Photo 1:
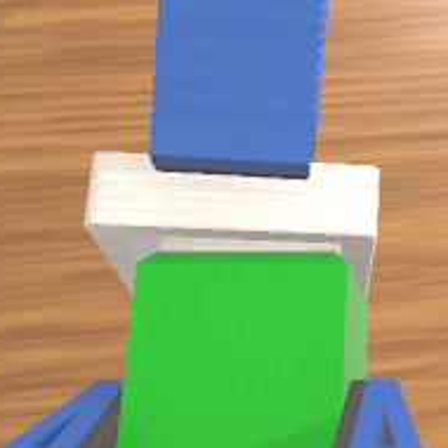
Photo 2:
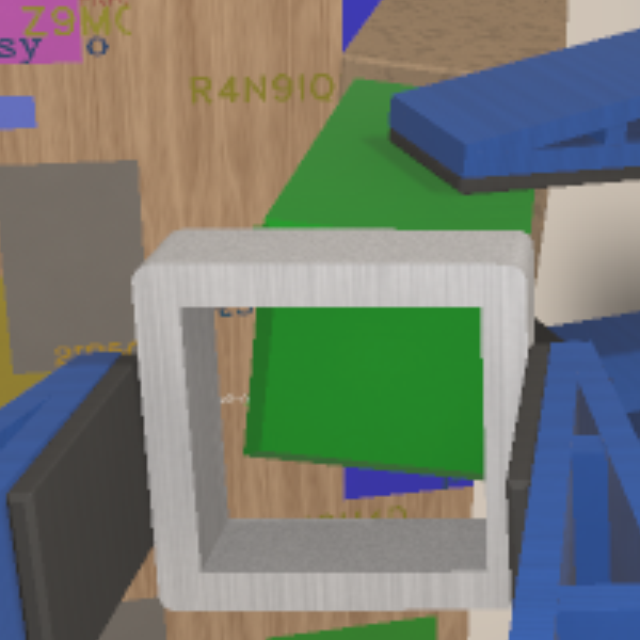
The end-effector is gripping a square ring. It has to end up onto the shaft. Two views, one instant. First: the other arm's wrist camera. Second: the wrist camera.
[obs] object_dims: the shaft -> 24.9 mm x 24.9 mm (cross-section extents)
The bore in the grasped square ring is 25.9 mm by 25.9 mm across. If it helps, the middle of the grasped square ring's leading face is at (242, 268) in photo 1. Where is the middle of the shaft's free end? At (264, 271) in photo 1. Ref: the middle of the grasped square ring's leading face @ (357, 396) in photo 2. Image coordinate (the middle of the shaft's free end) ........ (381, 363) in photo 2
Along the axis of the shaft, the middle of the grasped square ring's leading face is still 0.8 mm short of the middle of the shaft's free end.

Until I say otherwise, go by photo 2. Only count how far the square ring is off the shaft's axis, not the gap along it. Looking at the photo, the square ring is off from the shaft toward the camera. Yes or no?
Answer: No
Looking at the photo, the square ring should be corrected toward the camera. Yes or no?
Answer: Yes
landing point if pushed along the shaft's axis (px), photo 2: (358, 392)
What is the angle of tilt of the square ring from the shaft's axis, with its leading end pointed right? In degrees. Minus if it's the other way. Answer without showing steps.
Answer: 2.0
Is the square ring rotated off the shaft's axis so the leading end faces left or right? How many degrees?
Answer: right, 2.0°
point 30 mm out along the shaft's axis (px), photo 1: (278, 62)
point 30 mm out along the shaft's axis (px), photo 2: (324, 544)
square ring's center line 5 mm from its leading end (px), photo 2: (346, 421)
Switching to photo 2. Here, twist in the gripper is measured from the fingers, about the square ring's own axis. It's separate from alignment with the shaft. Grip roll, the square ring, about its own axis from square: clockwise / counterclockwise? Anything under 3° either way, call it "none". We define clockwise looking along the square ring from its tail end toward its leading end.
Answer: none
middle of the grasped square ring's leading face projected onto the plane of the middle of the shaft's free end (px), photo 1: (242, 275)
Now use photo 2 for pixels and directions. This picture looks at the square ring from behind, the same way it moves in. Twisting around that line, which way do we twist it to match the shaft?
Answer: Clockwise.
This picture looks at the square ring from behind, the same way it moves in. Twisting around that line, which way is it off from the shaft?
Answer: Counterclockwise.
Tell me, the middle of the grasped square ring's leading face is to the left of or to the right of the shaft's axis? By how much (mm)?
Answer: left, 1.2 mm
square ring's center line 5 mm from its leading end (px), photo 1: (245, 233)
